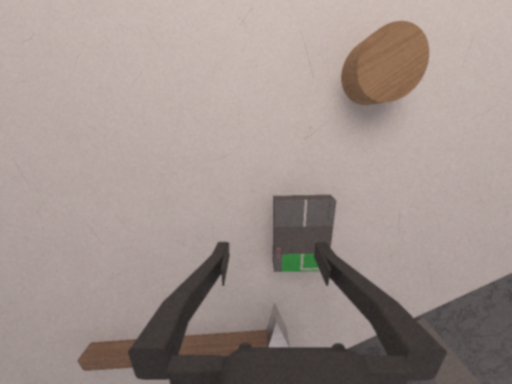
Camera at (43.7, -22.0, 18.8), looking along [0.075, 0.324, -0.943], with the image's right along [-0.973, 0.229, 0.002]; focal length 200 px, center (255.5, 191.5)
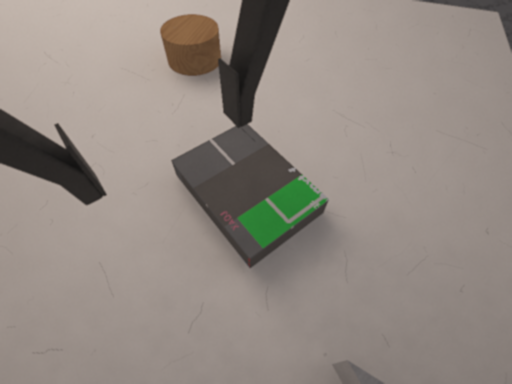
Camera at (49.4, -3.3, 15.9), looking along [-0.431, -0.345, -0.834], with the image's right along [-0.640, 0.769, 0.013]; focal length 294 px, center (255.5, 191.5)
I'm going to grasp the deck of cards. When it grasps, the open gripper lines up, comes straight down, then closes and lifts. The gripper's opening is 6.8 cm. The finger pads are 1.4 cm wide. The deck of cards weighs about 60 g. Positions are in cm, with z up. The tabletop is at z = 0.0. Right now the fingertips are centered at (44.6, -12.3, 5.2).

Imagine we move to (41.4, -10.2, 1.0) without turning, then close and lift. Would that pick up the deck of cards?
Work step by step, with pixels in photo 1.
Open fingertips: (270, 234) and (337, 235)
Their height above the table: 1.0 cm
Way in: clear.
The fingers overlap it by 0.6 cm from their tips.
Width at the pads: 5.7 cm
Once gripped, the pads press on it head-on.
Weight: about 60 g
Center of mass: (301, 234), 0.1 cm horizontally from the middle of where it's gripped
The pads can hold that.
Answer: Yes.

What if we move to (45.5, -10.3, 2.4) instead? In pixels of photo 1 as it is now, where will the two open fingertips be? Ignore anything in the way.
(230, 249) and (300, 250)

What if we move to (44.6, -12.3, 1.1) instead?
(234, 224) and (302, 224)
